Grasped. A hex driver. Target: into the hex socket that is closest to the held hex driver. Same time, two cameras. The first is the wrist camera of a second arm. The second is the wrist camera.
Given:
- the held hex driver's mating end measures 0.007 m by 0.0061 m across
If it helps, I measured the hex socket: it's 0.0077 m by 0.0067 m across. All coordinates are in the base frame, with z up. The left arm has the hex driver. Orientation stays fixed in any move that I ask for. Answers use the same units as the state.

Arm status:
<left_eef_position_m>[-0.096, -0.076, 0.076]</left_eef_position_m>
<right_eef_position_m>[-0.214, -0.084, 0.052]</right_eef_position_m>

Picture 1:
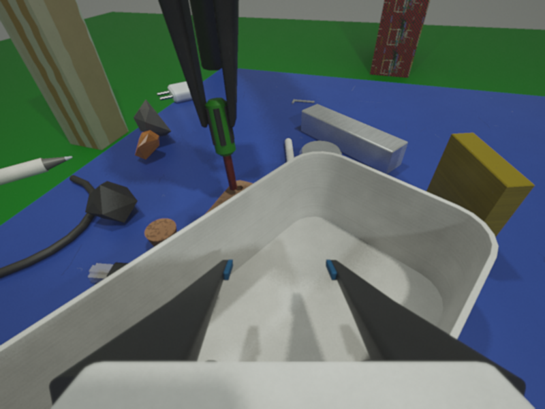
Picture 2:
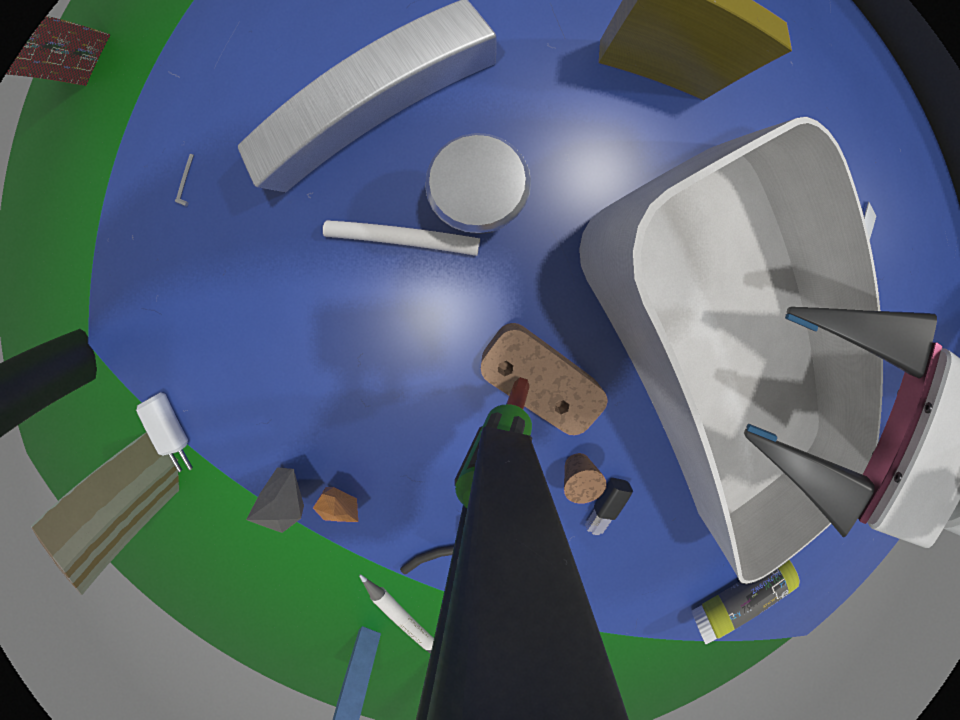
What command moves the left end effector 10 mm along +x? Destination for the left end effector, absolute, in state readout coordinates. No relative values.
[-0.086, -0.076, 0.076]
